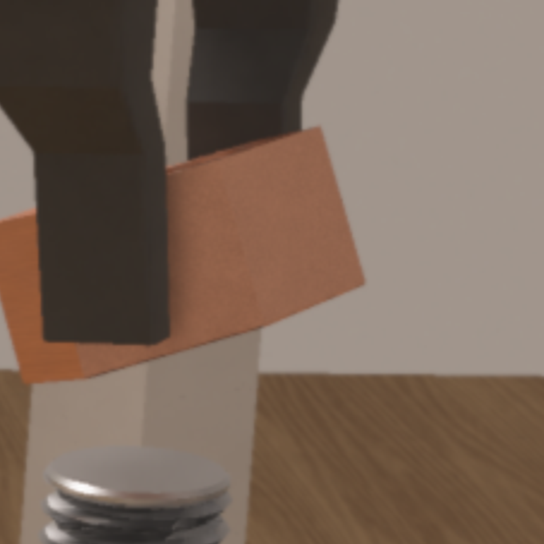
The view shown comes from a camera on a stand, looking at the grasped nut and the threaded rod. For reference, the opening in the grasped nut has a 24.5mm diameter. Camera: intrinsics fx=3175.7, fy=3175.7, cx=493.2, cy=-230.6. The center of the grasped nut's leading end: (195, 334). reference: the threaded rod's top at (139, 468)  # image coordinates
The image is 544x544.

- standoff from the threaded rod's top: 17.8 mm
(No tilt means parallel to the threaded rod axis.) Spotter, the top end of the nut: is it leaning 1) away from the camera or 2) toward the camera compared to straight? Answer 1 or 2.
1
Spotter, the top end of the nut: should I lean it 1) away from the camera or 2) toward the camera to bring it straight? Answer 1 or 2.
2
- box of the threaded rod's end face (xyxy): [51, 445, 225, 493]
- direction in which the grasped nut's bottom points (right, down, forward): [0.28, 0.96, -0.07]
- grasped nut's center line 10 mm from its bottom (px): (172, 256)
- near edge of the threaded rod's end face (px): (136, 492)
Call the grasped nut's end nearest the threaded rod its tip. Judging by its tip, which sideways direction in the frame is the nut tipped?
Right
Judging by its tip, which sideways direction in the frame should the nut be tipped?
Left
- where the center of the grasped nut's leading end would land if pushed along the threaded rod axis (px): (184, 476)
